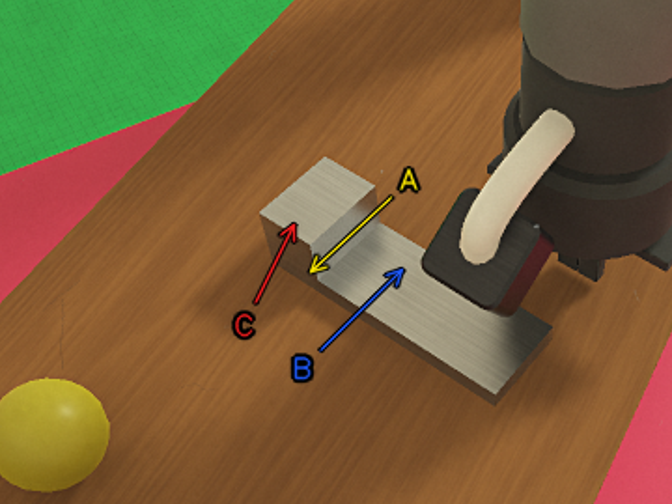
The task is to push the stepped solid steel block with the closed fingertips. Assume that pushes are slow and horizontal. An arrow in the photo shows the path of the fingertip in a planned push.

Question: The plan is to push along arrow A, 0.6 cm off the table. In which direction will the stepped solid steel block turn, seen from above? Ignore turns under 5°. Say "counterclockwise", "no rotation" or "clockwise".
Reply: counterclockwise
